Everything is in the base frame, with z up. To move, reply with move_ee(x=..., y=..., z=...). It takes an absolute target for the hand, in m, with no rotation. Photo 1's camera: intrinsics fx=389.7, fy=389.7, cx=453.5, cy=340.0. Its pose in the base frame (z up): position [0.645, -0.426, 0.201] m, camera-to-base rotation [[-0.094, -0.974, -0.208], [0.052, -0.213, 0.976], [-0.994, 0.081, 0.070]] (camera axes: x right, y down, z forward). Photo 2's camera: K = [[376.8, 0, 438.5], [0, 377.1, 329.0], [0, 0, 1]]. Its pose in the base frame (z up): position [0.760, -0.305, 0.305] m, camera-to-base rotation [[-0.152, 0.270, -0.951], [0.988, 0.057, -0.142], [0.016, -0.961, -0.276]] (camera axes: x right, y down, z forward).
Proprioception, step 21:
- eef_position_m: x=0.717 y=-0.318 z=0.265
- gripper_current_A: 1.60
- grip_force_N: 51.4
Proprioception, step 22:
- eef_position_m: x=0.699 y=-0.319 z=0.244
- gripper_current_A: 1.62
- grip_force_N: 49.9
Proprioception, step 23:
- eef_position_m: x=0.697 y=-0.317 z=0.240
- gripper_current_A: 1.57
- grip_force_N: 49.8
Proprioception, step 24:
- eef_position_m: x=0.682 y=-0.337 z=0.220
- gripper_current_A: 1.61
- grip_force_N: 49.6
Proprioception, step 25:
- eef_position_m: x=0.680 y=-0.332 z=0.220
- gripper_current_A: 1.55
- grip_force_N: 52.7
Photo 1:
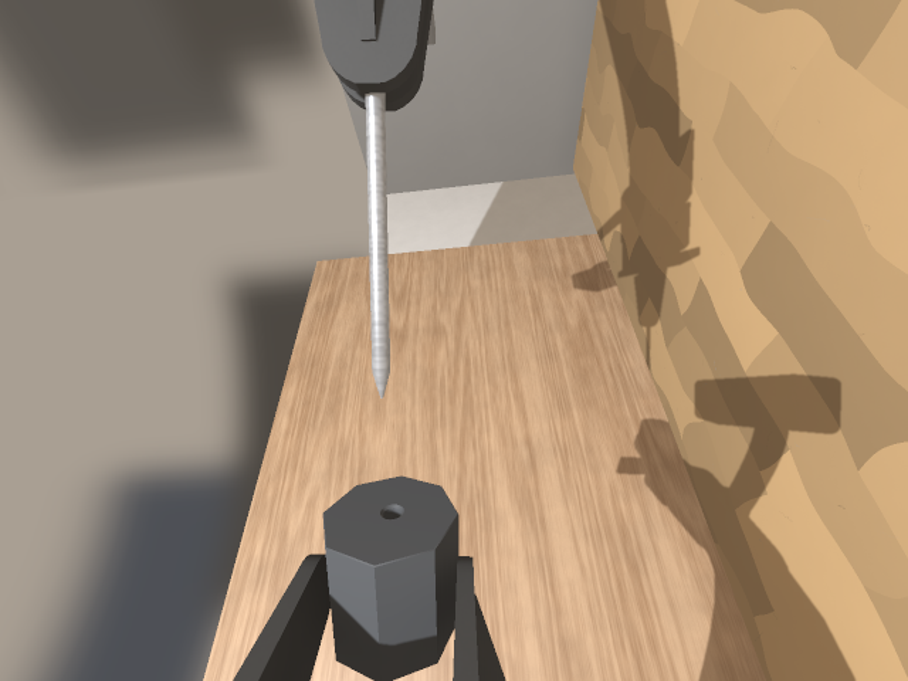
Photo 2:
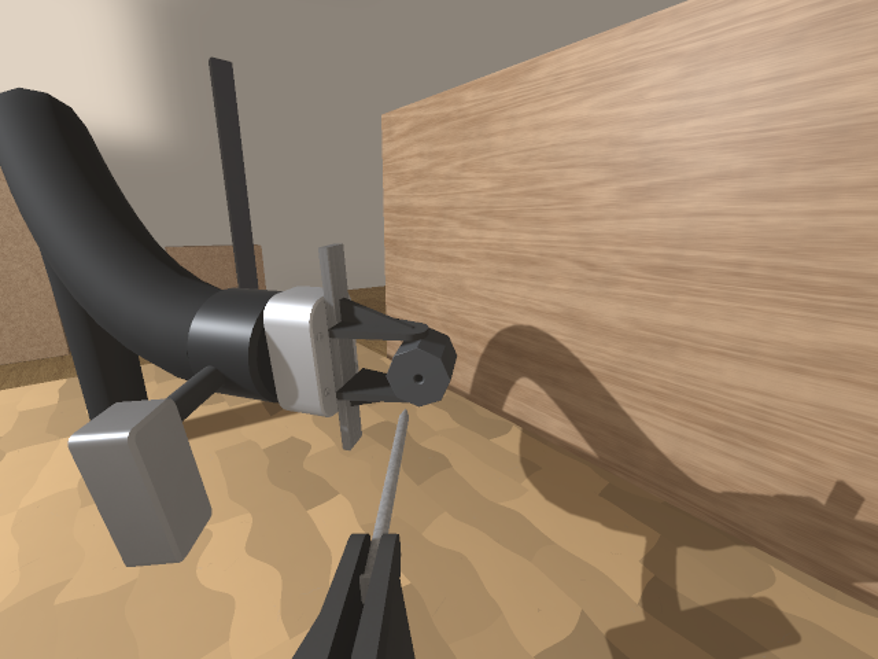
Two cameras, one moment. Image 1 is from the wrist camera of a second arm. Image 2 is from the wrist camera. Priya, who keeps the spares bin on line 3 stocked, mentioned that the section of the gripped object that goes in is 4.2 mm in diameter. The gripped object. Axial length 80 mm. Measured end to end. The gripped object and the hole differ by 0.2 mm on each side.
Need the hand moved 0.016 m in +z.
move_ee(x=0.680, y=-0.332, z=0.236)

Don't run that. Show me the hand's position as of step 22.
x=0.699 y=-0.319 z=0.244
